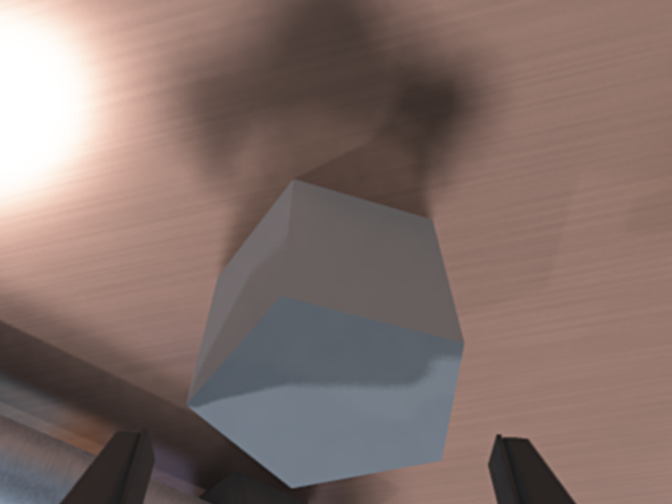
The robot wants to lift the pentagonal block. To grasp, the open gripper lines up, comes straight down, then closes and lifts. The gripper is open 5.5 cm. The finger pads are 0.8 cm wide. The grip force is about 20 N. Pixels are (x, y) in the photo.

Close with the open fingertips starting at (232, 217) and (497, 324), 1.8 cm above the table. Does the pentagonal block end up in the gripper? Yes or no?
Yes
